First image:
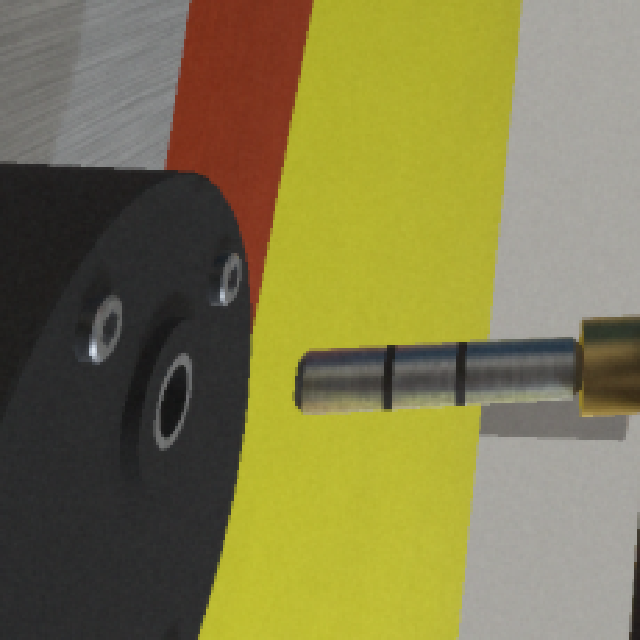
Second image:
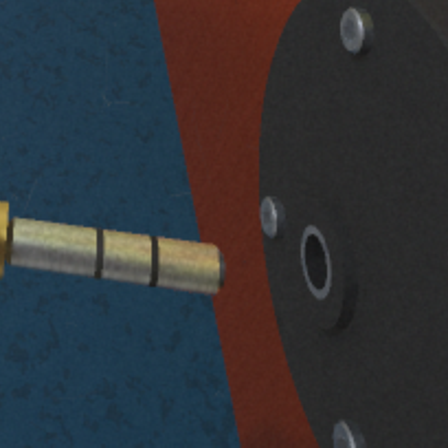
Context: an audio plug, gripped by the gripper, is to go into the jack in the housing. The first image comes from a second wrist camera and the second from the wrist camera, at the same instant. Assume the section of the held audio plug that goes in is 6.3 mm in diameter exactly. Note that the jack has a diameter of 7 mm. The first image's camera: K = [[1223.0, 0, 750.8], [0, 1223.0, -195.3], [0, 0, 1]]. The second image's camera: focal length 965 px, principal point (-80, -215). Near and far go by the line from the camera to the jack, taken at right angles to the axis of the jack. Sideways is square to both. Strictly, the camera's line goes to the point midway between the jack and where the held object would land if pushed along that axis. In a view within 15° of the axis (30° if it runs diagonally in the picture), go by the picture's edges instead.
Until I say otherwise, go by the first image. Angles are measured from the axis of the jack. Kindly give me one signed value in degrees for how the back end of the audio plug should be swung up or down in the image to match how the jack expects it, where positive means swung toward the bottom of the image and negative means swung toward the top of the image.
+5°

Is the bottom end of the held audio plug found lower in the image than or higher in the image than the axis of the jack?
Higher

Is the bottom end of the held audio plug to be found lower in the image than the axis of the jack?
No

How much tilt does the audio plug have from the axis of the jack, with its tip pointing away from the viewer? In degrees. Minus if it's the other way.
-7

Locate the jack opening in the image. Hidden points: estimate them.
(173, 400)

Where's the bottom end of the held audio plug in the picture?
(297, 382)

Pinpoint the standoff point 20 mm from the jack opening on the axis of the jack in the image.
(364, 407)

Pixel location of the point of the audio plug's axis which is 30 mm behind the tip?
(581, 367)

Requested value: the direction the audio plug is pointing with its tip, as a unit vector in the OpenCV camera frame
[-0.98, -0.03, -0.19]

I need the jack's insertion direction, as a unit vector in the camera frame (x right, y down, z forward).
[-1.00, -0.06, -0.04]

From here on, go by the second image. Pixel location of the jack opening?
(315, 261)

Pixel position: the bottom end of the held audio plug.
(221, 270)

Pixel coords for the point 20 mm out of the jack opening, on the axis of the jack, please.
(173, 256)

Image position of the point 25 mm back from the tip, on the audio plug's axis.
(40, 245)

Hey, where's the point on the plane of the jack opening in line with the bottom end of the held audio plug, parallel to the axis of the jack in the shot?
(311, 274)

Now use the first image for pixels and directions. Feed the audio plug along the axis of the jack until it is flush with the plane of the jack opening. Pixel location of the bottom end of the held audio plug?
(175, 378)
